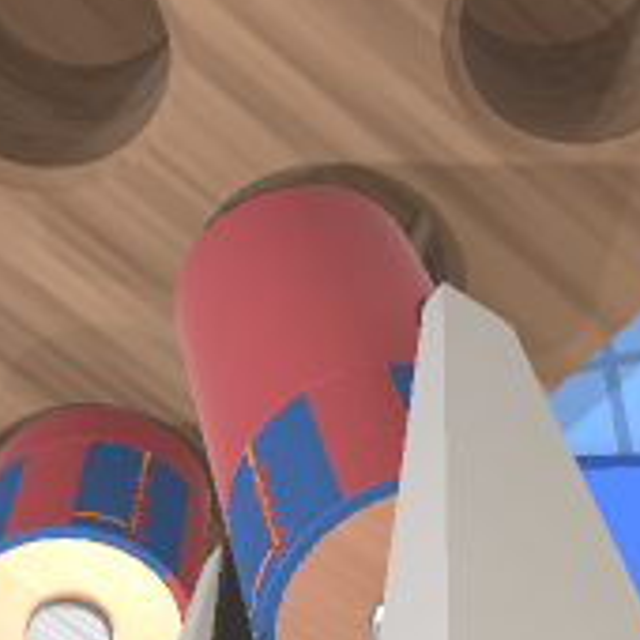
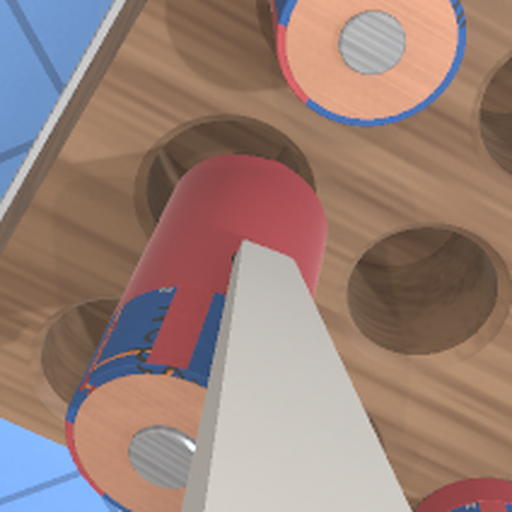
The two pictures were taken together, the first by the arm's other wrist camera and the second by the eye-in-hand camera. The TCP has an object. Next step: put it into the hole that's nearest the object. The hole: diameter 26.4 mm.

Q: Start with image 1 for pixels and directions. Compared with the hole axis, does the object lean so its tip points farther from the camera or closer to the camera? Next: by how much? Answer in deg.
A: Farther, 1 deg
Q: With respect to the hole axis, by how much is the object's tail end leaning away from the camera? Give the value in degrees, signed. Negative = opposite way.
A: -1
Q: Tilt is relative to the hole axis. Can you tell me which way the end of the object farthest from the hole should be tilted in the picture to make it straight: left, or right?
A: Left
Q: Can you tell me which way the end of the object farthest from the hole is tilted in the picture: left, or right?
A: Right
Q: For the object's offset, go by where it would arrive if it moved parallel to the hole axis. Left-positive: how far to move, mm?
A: -3 mm
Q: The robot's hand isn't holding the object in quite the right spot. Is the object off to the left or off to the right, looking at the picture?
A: It's off to the left.
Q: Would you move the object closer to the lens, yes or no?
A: No
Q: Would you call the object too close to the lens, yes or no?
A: Yes
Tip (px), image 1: [296, 294]
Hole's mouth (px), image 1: [328, 289]
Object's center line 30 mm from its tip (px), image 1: [363, 462]
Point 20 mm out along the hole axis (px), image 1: [327, 394]
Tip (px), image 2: [247, 222]
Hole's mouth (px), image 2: [224, 197]
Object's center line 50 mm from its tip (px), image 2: [167, 453]
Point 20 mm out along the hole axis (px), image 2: [224, 263]
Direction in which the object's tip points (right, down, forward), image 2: [0.22, -0.41, 0.88]
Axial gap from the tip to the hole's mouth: 5 mm
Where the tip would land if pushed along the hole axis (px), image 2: [246, 206]
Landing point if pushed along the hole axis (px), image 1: [298, 269]
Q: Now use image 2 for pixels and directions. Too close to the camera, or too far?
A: Too far.
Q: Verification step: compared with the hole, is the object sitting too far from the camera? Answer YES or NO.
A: YES
